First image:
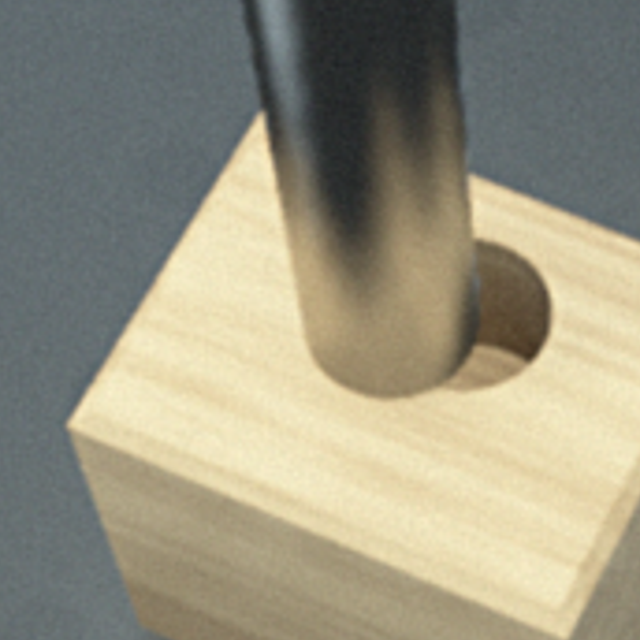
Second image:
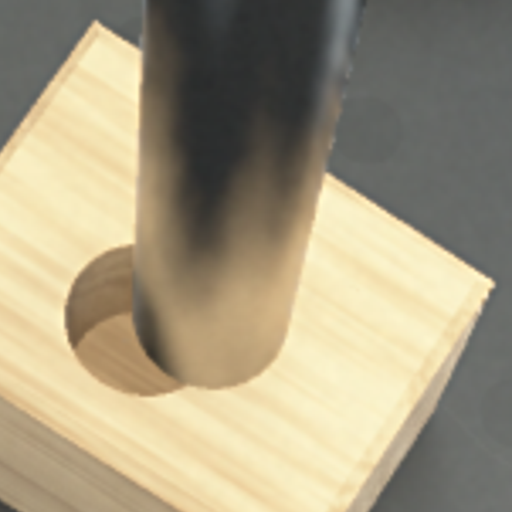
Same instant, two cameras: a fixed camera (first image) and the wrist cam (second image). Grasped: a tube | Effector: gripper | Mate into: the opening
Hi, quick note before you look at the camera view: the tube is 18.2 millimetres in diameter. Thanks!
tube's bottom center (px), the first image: (391, 321)
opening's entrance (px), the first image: (464, 313)
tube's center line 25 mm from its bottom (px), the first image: (373, 187)
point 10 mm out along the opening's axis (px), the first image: (460, 262)
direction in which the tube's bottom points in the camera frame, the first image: [-0.01, 0.40, 0.91]
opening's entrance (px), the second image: (144, 319)
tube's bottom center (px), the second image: (210, 313)
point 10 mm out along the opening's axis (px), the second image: (146, 288)
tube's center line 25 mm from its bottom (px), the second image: (222, 230)
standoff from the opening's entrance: 1.1 mm
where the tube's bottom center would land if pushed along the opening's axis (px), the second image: (210, 316)
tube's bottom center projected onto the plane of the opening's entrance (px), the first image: (392, 327)
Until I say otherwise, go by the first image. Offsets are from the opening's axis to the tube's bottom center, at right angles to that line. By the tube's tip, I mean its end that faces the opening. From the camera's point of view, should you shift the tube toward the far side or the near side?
The far side
